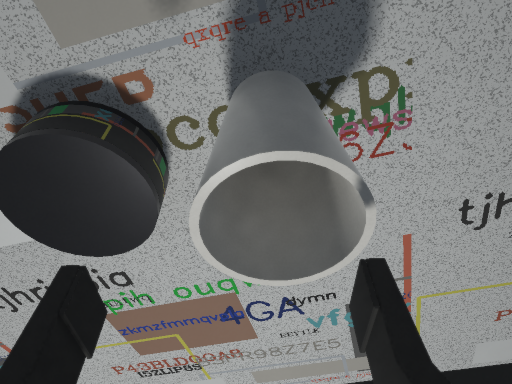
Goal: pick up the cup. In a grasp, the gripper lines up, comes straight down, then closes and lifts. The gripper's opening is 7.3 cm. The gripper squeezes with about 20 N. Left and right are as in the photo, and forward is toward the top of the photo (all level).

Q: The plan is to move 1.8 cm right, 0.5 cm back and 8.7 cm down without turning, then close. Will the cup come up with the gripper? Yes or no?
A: Yes

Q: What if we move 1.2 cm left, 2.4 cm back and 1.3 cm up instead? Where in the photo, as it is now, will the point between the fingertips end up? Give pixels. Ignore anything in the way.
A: (186, 371)

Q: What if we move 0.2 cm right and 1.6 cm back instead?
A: (235, 317)

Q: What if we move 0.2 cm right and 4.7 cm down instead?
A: (236, 185)

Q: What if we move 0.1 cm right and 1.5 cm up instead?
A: (224, 336)

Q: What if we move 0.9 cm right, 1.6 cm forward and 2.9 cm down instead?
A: (256, 178)

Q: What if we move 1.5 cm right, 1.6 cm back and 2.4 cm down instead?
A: (273, 258)

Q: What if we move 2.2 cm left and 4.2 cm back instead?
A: (170, 359)
